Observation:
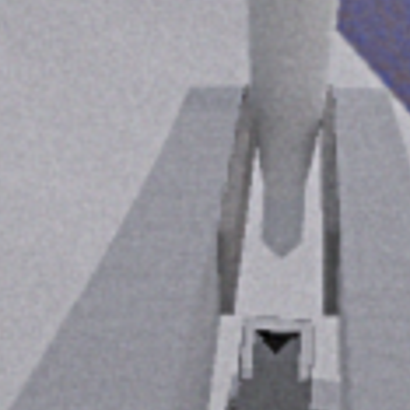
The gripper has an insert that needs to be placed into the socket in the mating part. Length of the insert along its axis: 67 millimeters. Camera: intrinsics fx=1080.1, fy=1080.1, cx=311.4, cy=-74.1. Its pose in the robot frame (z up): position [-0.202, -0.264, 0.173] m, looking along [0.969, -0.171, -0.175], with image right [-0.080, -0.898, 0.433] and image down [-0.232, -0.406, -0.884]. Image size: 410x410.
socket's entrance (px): [277, 338]
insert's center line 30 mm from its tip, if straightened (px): [291, 13]
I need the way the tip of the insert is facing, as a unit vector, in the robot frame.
[-0.02, -0.39, -0.92]
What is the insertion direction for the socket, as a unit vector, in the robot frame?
[-0.02, -0.39, -0.92]
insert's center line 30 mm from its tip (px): [291, 13]
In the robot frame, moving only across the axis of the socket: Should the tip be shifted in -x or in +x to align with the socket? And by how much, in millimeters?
0.0 mm
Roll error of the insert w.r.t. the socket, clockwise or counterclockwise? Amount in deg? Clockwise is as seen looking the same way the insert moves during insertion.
Unclear from this view: probably between 14° clockwise and 20° counterclockwise. A closer look or another angle would help.
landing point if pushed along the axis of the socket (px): [277, 338]
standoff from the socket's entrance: 12.4 mm
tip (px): [281, 247]
